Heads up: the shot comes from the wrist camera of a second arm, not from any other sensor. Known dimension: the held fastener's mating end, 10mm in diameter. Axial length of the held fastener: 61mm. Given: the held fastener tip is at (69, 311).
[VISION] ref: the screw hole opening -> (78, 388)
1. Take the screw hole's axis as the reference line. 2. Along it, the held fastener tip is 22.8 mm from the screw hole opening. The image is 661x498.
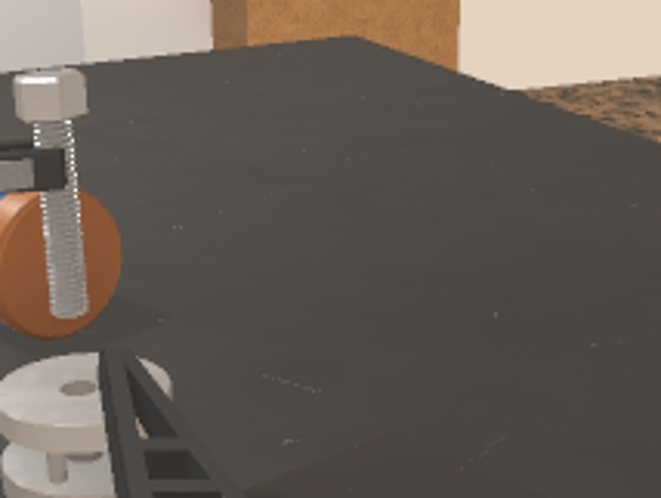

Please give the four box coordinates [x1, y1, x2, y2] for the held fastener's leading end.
[51, 305, 88, 318]
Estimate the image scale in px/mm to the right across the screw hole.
3.8
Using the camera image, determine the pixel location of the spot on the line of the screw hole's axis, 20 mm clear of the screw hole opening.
(72, 317)
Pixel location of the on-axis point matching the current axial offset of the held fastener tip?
(71, 307)
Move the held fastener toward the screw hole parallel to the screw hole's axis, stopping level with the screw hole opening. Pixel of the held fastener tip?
(77, 392)
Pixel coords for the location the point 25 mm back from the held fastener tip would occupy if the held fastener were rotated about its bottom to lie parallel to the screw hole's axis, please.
(61, 218)
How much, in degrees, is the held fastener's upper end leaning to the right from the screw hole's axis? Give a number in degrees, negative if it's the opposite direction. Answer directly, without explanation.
0
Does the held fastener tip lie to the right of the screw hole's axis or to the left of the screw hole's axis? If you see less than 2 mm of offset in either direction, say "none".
none
